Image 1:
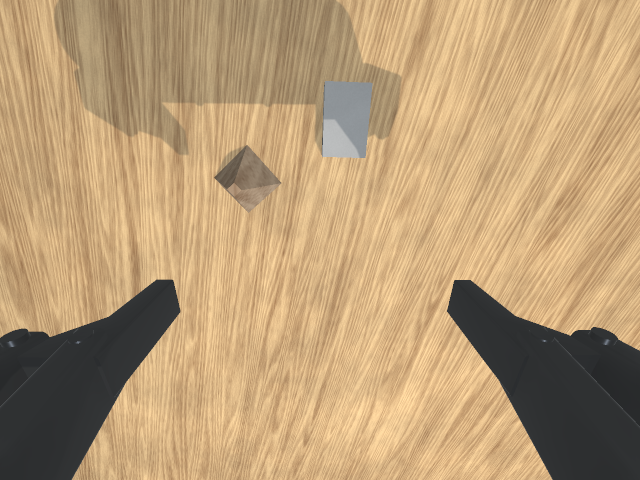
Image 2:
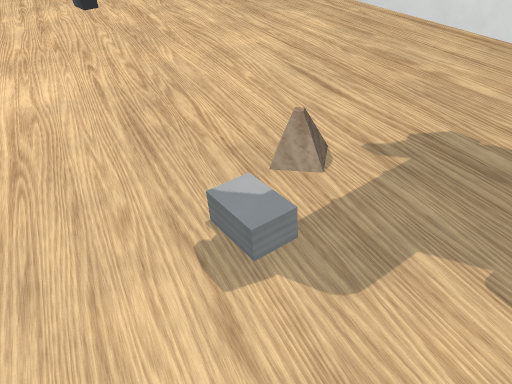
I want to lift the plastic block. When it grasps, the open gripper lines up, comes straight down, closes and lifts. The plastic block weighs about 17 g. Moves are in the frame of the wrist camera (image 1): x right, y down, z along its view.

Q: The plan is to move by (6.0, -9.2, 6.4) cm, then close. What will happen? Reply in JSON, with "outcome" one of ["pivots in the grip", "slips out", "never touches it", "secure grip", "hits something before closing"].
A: {"outcome": "hits something before closing"}
